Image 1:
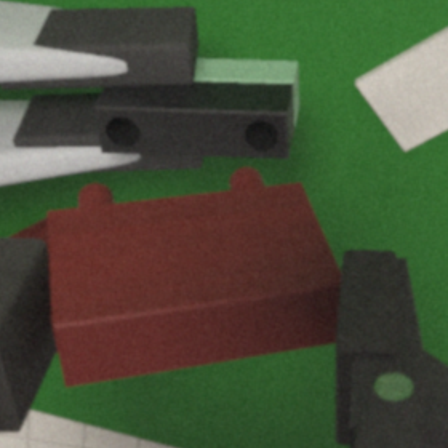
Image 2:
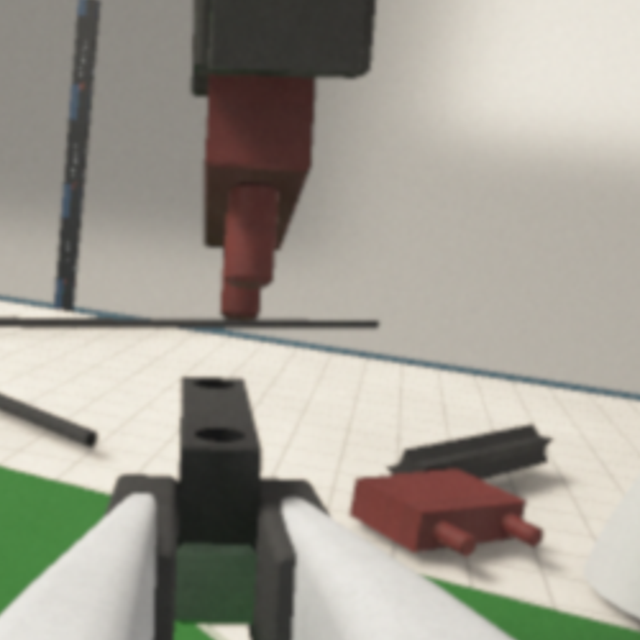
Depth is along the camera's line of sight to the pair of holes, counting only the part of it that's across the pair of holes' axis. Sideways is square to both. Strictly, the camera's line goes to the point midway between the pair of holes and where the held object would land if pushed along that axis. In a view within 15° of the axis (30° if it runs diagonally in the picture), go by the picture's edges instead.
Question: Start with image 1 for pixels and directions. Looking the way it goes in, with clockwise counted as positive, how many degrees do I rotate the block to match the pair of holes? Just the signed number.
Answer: -2
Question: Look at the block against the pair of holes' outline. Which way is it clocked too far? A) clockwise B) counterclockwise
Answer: A
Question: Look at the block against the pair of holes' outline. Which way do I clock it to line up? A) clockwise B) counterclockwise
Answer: B
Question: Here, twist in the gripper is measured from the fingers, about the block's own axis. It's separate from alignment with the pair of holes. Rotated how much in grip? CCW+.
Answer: -2°
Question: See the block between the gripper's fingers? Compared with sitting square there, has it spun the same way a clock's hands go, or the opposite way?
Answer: It has spun the same way as a clock's hands, by 2°.
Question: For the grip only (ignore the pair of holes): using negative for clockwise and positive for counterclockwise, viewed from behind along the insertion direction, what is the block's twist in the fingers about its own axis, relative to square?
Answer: -2°
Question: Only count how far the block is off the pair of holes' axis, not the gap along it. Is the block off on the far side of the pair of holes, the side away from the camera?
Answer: Yes
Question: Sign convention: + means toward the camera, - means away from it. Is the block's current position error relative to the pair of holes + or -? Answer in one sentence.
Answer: The error is -.
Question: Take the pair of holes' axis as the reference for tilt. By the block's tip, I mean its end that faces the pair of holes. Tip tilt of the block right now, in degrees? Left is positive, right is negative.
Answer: +18°
